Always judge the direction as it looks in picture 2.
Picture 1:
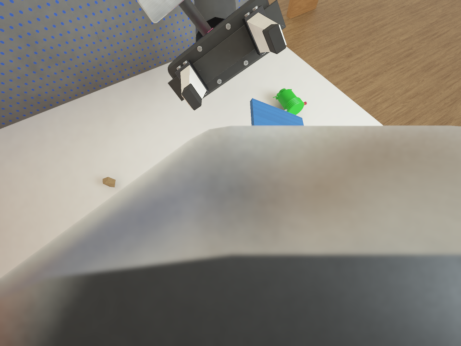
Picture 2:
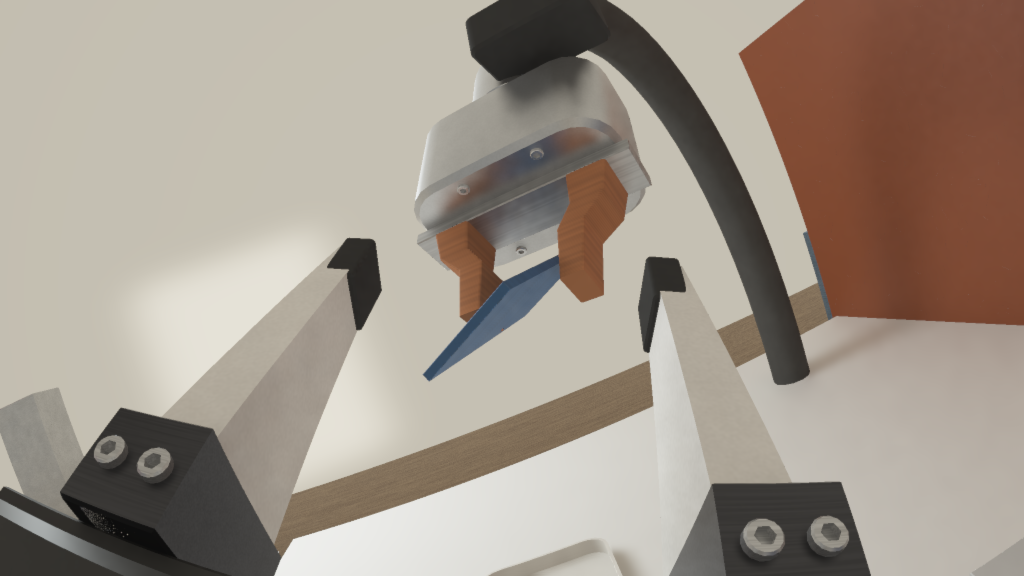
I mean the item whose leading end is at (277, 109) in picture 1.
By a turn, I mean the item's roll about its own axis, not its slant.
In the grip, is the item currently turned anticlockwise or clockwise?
Anticlockwise
